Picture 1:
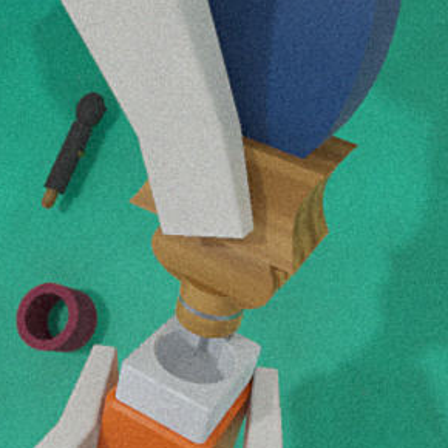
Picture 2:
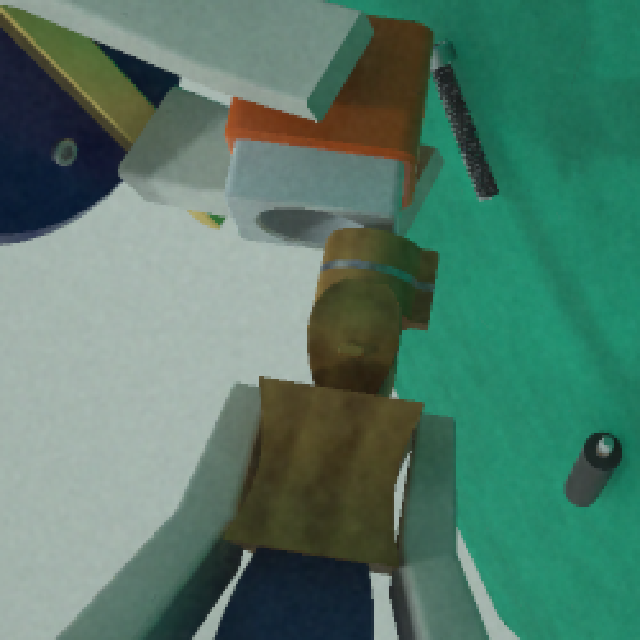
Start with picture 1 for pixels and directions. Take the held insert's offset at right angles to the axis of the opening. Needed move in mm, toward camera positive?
9.1 mm

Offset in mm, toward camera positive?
-9.1 mm

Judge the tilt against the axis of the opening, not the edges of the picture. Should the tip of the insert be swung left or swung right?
It should be swung left.

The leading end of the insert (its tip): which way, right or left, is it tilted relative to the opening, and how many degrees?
Right, 1.8°
